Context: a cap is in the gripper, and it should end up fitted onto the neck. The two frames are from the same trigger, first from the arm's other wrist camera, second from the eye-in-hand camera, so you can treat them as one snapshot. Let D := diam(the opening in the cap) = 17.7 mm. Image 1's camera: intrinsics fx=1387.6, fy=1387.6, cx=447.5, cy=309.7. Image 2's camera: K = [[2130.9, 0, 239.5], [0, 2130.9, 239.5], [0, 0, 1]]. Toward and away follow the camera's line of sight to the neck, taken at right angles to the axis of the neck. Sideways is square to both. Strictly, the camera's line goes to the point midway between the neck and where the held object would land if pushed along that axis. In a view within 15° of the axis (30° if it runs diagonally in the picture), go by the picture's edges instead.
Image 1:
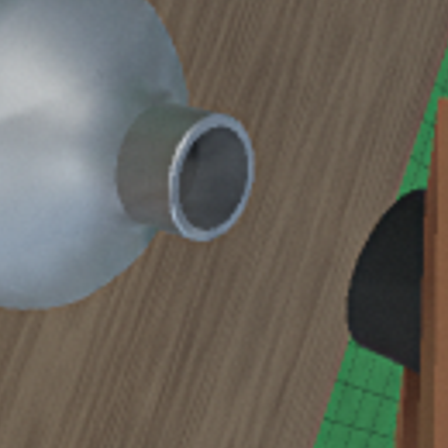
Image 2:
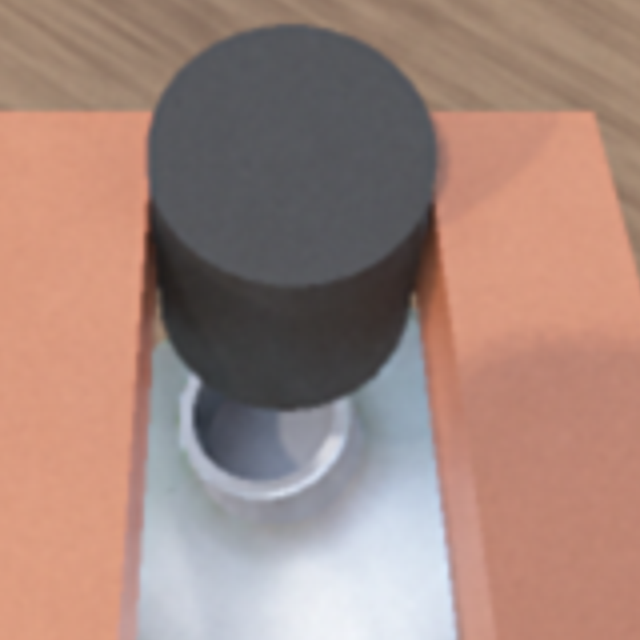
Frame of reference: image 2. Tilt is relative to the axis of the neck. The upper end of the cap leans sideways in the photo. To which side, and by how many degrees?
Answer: Right, 9°
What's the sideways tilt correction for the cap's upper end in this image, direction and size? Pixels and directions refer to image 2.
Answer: Left, 9°
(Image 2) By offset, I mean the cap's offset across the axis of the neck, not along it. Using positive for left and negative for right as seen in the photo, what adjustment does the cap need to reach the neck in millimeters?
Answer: +6 mm
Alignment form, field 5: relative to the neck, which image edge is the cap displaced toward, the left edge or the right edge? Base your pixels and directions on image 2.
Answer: Right edge
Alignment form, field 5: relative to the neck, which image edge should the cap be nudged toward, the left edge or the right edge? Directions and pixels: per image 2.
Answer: Left edge
